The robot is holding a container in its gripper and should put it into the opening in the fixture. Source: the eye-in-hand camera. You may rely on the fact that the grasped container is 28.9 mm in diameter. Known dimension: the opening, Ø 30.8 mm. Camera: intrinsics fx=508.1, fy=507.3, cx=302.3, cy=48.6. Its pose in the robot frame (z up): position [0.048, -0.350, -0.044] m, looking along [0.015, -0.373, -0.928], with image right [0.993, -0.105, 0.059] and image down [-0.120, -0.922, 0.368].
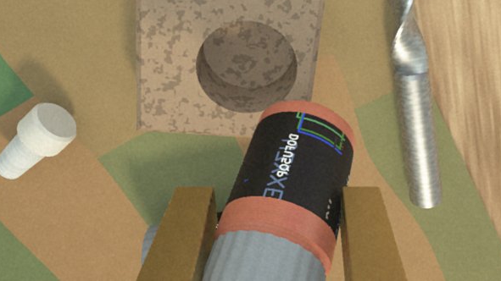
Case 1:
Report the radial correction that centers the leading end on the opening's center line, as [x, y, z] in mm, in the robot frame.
[-16.2, 16.4, 0.0]

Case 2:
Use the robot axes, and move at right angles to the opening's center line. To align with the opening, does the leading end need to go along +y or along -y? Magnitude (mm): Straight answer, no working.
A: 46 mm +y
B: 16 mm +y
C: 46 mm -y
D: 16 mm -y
B

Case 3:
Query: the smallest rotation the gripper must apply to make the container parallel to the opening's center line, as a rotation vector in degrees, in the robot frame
[-18, 19, 0]

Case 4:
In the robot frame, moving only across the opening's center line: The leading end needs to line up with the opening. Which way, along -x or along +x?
-x

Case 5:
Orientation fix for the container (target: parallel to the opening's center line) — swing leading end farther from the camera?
Yes

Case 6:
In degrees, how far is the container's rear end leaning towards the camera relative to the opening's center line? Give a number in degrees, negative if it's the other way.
-20.5

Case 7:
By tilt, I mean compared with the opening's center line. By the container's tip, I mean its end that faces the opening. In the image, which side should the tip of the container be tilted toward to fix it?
Left

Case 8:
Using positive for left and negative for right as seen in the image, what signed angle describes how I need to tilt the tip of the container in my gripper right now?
16.6°

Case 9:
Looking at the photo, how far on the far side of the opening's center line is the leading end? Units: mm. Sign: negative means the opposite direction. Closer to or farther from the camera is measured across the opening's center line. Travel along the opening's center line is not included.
+15

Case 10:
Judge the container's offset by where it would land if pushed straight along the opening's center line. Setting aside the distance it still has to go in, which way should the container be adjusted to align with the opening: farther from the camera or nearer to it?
Nearer
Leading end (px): (308, 129)
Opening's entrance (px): (246, 68)
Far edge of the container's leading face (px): (311, 155)
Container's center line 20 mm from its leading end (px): (291, 187)
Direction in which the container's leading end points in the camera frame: [0.23, -0.65, 0.72]
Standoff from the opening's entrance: 12 mm
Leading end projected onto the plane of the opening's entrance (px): (305, 109)
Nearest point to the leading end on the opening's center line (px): (245, 86)
